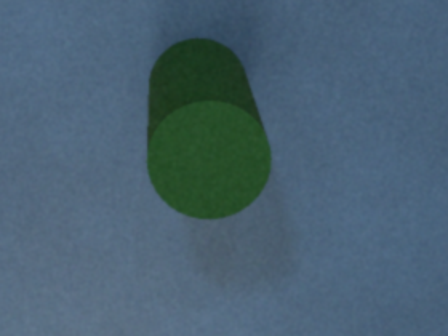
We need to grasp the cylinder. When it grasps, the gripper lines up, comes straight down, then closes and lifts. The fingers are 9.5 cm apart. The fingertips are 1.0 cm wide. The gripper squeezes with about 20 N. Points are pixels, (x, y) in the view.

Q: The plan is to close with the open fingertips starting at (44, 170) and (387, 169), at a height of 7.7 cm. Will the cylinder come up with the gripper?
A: No
